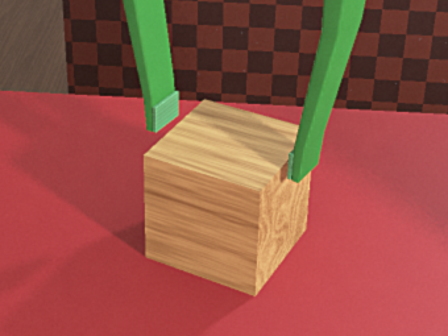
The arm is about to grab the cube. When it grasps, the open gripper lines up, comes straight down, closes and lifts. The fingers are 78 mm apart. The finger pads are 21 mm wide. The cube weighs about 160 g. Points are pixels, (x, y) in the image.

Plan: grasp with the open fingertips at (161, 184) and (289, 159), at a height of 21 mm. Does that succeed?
No.
